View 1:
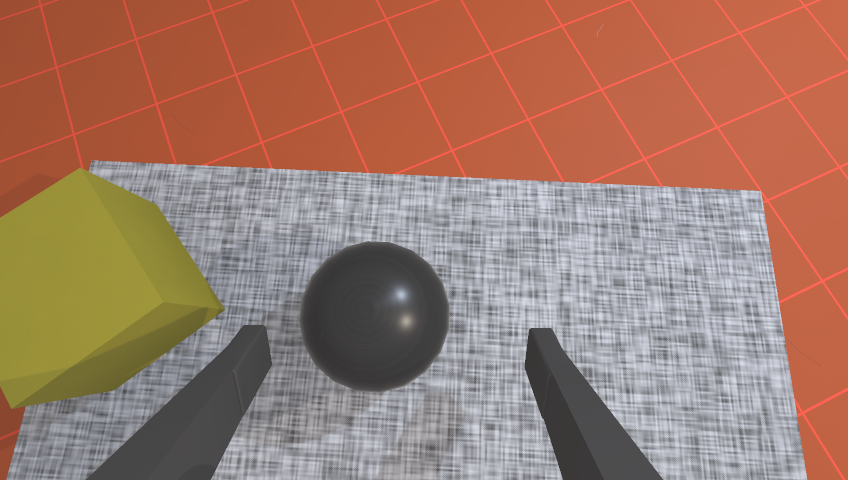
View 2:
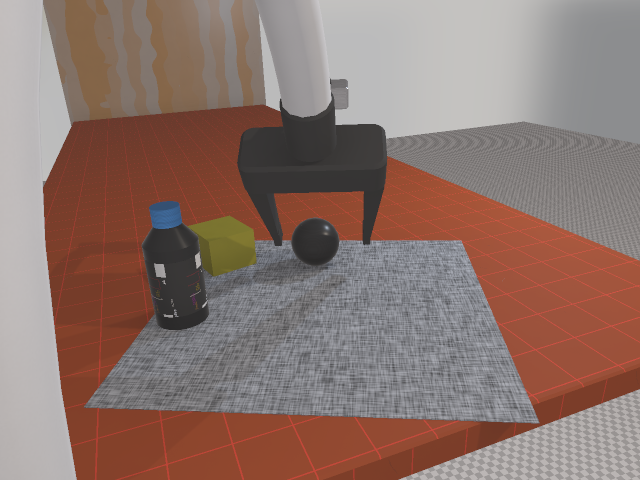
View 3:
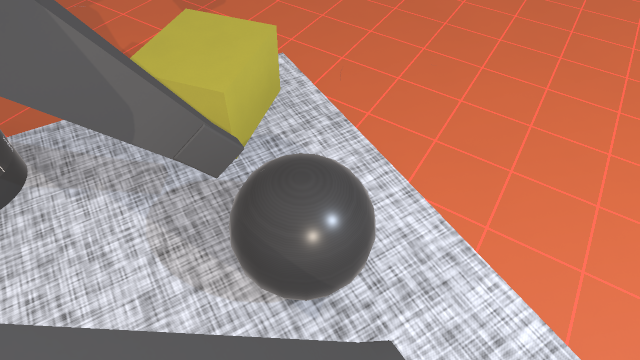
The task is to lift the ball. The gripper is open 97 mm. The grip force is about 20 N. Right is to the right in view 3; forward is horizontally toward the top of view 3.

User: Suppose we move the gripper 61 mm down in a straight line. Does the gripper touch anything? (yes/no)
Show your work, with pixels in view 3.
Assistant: Path of the gripper's tip: (287, 244) to (292, 312)
Height above the table: 38 mm to -23 mm
After 34 mm, a finger hits the table at (222, 213).
Answer: yes
